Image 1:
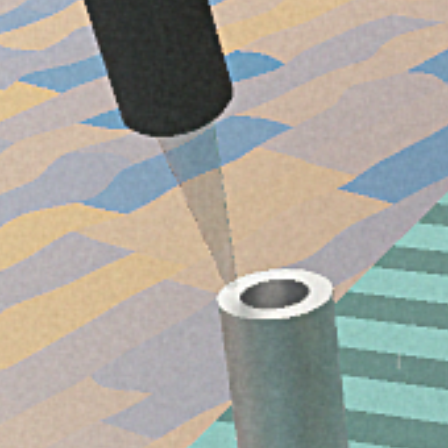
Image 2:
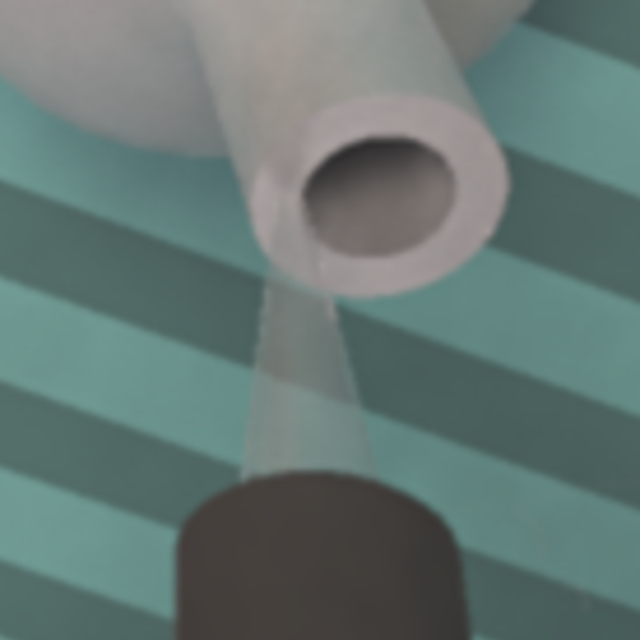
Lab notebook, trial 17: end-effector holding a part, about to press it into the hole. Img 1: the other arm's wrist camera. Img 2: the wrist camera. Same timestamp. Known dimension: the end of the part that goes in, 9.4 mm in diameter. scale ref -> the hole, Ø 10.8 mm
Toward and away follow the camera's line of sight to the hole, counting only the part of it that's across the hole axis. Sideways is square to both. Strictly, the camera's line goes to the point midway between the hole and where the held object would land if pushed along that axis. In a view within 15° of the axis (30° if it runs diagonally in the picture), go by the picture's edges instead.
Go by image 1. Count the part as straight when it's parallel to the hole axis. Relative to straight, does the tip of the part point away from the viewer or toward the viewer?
away
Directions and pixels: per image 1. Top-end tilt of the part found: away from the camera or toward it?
The top end is tilted 9° toward the camera.
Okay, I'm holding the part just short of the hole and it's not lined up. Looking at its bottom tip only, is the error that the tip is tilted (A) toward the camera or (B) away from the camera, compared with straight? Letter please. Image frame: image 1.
B
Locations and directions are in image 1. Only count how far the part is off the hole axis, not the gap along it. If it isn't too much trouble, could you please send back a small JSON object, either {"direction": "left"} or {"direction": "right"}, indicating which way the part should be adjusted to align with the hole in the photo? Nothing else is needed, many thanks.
{"direction": "right"}
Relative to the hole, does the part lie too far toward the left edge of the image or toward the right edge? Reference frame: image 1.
It lies too far toward the left edge.
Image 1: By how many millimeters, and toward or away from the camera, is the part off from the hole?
1.3 mm away from the camera.
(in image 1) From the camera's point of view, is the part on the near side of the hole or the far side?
The far side.
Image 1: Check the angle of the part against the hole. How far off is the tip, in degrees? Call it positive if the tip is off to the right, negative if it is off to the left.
+8°
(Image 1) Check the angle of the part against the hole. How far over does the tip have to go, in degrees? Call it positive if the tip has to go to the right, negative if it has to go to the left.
-8°
